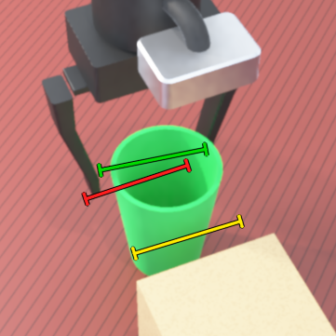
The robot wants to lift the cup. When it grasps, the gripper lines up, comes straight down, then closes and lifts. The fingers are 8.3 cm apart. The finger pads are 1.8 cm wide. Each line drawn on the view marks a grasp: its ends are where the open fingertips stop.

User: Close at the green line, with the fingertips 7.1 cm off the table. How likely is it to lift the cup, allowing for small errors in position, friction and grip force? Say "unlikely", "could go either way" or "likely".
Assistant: unlikely
